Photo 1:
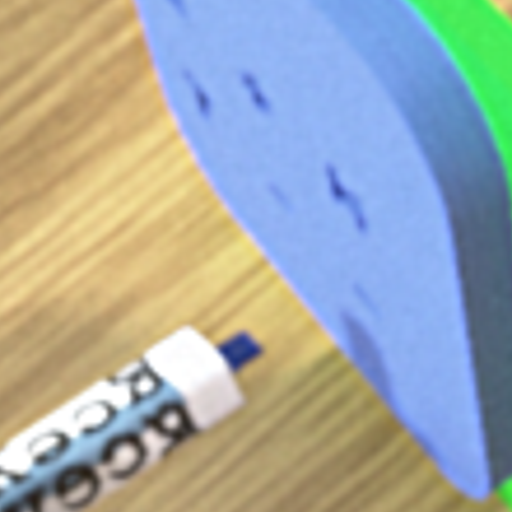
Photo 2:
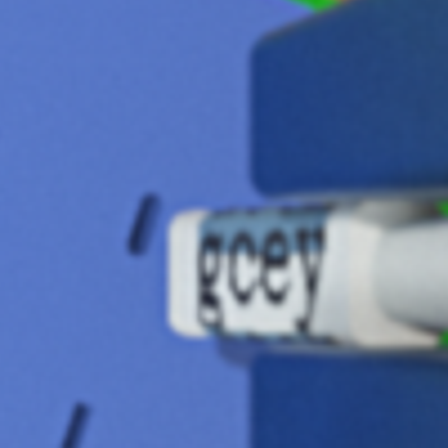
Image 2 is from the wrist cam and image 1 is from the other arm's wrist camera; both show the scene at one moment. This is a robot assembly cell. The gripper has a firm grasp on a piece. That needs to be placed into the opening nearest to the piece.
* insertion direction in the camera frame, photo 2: [-0.33, -0.06, 0.94]
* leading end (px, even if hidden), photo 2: (188, 273)
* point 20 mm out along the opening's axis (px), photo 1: (194, 405)
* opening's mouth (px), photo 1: (368, 302)
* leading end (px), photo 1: (253, 341)
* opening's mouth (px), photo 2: (144, 225)
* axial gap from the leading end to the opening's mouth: 11.4 mm
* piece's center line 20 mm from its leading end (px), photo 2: (306, 273)
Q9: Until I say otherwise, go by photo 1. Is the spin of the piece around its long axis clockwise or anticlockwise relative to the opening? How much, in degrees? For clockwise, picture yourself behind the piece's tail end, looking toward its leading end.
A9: 18° anticlockwise
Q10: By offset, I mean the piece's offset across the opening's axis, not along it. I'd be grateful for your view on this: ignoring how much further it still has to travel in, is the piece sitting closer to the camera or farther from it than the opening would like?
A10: farther
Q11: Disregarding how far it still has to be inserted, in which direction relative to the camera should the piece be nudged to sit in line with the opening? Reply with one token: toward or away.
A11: toward
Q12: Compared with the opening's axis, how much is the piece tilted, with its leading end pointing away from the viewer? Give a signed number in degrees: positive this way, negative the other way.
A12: 2
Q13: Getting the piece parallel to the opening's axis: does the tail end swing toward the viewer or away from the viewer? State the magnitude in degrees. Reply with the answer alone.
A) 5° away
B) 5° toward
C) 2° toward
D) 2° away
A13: D
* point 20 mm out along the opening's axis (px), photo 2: (244, 236)
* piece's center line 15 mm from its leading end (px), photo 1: (125, 425)
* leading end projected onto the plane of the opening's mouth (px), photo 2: (134, 264)
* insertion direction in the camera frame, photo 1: [0.82, -0.51, 0.26]
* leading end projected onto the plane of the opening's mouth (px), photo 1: (351, 283)
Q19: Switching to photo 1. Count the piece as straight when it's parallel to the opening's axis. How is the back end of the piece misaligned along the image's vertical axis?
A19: Tilted down
